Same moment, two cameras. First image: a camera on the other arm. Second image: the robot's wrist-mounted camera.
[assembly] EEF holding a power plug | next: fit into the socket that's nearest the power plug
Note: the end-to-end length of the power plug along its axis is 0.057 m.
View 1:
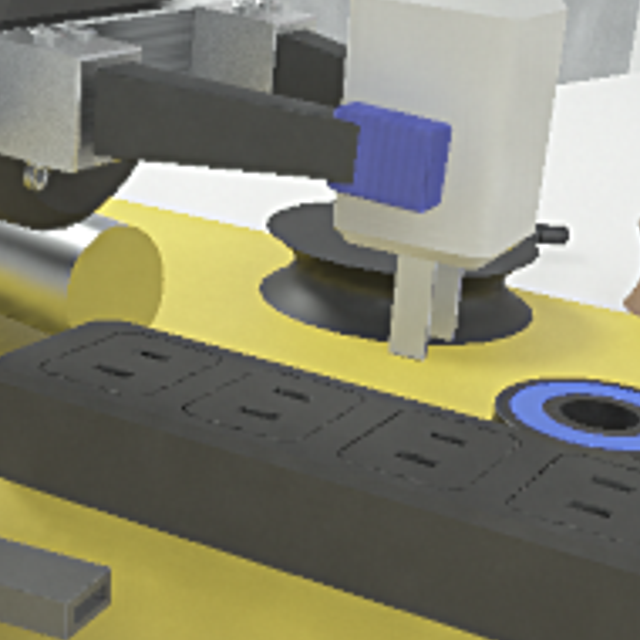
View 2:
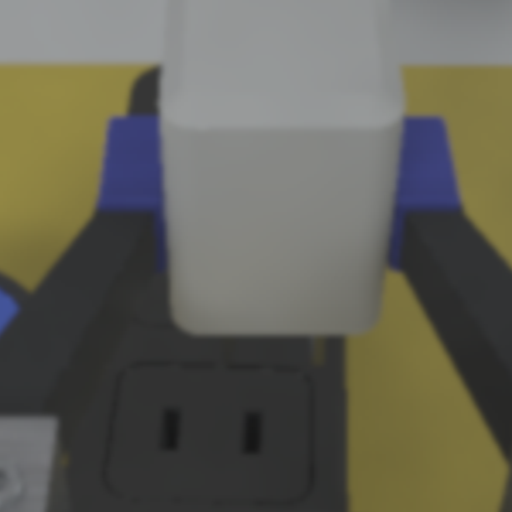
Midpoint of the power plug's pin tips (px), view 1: (421, 347)
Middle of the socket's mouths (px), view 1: (431, 447)
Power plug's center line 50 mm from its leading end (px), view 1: (458, 31)
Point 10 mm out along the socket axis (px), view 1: (438, 395)
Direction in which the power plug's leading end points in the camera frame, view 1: [-0.10, 0.87, 0.49]
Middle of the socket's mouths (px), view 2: (211, 430)
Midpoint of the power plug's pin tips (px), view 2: (272, 348)
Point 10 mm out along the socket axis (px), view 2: (210, 391)
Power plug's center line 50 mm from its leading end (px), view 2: (279, 77)
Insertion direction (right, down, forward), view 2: [0.00, 0.72, 0.69]
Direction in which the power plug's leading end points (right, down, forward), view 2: [0.00, 0.72, 0.69]
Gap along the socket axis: 21 mm
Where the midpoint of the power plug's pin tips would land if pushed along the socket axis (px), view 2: (270, 434)
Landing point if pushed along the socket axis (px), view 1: (408, 462)
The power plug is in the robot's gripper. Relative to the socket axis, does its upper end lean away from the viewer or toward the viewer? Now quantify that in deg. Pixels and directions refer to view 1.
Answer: 0°
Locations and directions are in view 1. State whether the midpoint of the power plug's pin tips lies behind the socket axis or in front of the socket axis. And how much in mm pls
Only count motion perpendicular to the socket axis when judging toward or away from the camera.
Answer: In front, 8 mm
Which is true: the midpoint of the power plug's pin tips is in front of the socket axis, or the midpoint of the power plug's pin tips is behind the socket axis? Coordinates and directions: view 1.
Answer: In front
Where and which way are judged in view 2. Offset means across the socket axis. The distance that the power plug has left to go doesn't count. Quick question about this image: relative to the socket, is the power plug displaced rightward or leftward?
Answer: It's displaced rightward.
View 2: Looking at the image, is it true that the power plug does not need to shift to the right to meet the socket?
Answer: Yes
